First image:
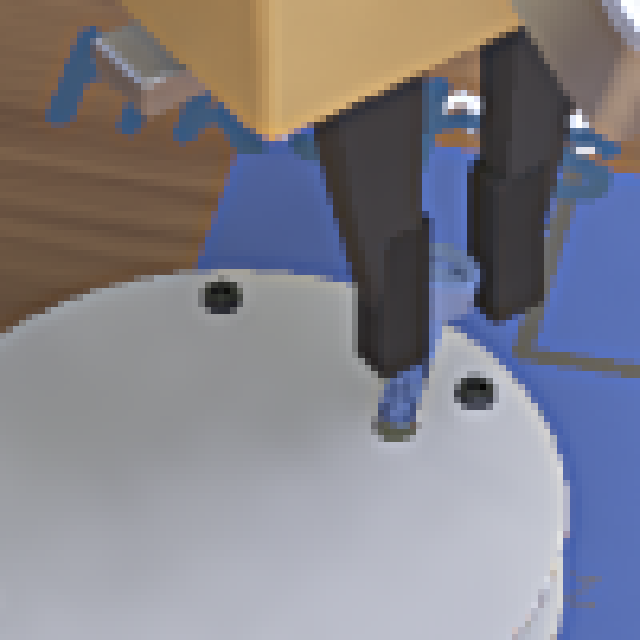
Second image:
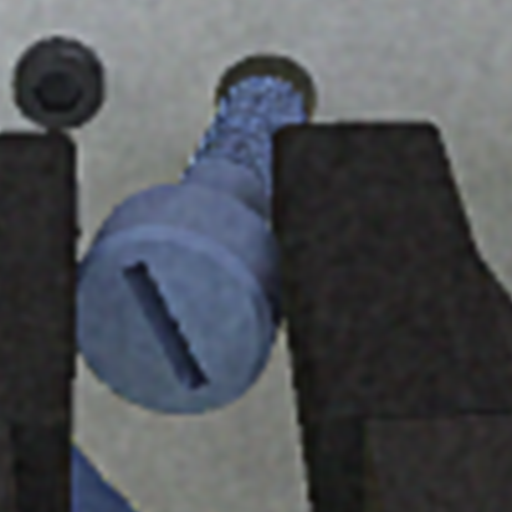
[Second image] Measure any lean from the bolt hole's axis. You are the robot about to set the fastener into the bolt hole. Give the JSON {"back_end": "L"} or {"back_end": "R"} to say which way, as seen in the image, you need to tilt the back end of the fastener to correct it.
{"back_end": "R"}
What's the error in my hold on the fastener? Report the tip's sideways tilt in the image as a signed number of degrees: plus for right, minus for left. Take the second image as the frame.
13°
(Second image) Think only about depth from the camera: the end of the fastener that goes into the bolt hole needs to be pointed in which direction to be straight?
Toward the camera
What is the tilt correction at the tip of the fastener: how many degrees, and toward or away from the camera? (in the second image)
7° toward the camera
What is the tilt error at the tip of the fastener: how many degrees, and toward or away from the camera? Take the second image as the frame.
7° away from the camera
